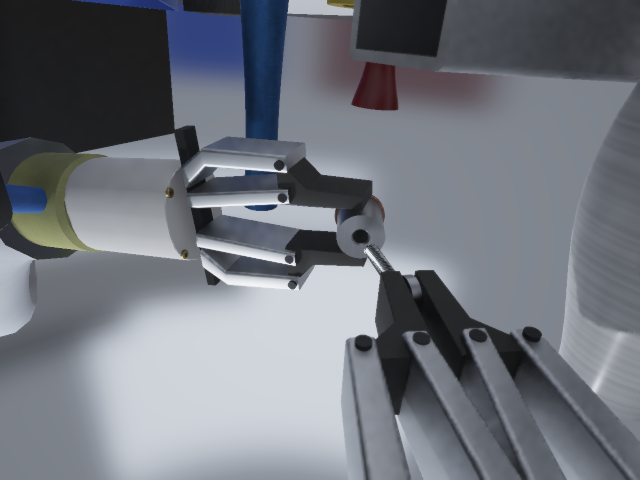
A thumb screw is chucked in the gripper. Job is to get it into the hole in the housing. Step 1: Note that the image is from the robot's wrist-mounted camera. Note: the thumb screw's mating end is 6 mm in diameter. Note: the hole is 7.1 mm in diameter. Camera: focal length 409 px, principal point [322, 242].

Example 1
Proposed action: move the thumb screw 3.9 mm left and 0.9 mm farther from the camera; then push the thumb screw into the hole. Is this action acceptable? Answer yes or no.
No. Swing the thumb screw's back end 17° left and 3° closer to the camera, pivoting on its tip. Then make that move, and guide it straight in.

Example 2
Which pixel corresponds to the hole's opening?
[360, 237]

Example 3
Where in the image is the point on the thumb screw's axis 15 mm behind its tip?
[384, 268]

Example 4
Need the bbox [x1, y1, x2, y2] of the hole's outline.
[352, 230, 368, 244]

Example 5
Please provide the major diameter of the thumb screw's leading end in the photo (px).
14 px

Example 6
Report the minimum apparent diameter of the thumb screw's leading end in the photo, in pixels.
11 px

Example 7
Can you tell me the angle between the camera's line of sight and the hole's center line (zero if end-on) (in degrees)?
28°

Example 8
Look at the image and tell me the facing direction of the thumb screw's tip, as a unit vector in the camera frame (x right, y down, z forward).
[-0.25, -0.48, 0.84]

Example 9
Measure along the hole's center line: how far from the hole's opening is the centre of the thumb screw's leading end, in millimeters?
13.2 mm

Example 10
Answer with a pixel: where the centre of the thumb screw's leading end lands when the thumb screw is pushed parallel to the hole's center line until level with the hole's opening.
[369, 234]

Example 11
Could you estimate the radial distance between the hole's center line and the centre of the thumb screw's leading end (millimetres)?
4.0 mm
